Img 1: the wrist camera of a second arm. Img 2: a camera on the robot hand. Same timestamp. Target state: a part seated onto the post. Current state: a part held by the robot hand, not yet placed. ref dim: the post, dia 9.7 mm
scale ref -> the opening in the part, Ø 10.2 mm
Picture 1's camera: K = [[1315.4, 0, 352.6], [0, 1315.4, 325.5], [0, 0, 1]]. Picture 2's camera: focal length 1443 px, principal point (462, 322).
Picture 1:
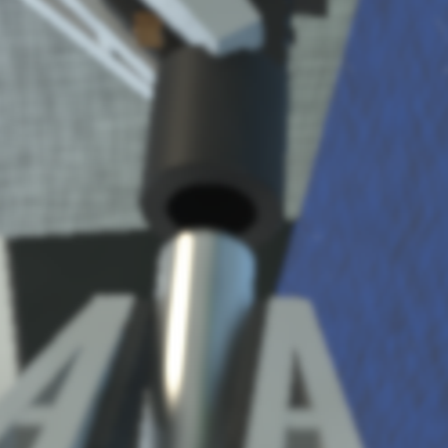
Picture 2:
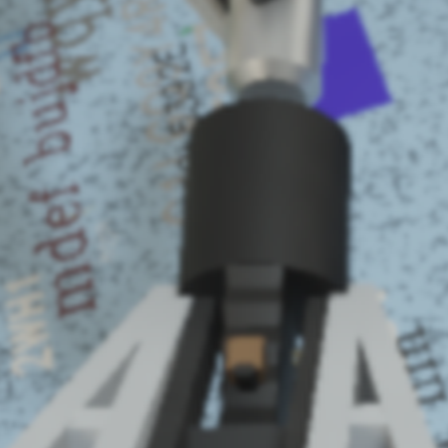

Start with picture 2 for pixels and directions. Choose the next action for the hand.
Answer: It's lined up and straight, so guide it straight on.
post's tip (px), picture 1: (208, 250)
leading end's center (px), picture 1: (211, 211)
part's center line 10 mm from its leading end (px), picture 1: (217, 142)
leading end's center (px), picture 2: (270, 143)
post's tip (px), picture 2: (272, 98)
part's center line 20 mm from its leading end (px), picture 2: (262, 325)
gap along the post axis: 5.3 mm
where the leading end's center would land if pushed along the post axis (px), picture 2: (272, 98)
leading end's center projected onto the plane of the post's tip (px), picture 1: (208, 250)
